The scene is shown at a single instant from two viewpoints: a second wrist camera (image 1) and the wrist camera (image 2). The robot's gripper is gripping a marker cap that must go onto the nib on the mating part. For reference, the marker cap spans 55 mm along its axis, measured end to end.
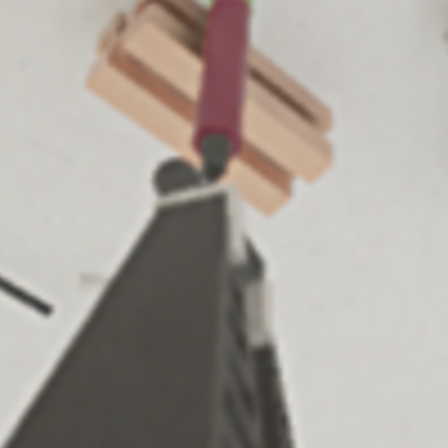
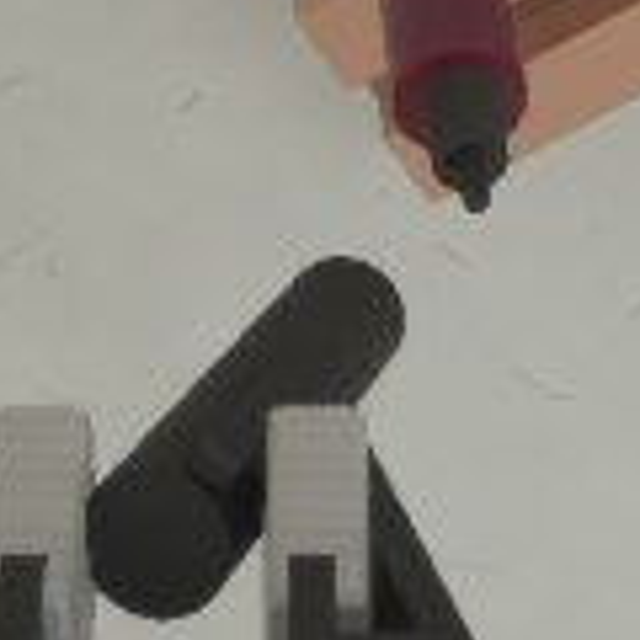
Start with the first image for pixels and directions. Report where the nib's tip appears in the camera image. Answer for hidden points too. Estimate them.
(212, 186)
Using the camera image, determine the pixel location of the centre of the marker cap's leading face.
(175, 179)
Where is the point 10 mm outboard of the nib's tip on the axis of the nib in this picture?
(209, 214)
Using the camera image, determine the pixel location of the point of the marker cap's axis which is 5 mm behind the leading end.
(178, 186)
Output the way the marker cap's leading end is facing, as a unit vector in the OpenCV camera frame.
[-0.24, -0.28, 0.93]
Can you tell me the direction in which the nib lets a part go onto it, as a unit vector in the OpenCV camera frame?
[0.02, -0.62, 0.78]
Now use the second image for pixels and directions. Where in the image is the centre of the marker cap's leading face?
(345, 316)
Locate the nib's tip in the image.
(476, 202)
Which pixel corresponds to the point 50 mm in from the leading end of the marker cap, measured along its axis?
(174, 520)
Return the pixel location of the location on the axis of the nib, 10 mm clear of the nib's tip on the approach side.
(488, 270)
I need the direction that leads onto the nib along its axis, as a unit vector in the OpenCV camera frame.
[-0.05, -0.61, 0.79]
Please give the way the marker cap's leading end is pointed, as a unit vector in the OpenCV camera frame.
[0.24, -0.28, 0.93]
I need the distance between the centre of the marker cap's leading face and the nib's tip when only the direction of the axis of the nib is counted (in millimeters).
11 mm
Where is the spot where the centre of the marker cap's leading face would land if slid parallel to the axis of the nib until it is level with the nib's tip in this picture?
(338, 242)
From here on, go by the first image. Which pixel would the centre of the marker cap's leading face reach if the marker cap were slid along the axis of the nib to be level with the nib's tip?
(179, 150)
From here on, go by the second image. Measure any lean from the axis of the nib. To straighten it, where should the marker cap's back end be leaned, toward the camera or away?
It should be leaned away from the camera.
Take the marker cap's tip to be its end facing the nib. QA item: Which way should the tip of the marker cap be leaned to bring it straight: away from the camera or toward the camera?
The tip should be leaned 23° toward the camera.
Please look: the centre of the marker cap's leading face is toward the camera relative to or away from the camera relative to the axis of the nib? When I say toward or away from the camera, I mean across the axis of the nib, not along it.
Away
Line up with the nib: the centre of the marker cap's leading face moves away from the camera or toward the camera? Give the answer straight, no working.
Toward
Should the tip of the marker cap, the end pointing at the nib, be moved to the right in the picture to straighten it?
No
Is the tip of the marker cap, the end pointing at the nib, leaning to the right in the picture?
Yes
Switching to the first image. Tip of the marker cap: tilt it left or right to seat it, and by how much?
Right by 12°
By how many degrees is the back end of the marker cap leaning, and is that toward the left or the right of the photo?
12°, toward the right.
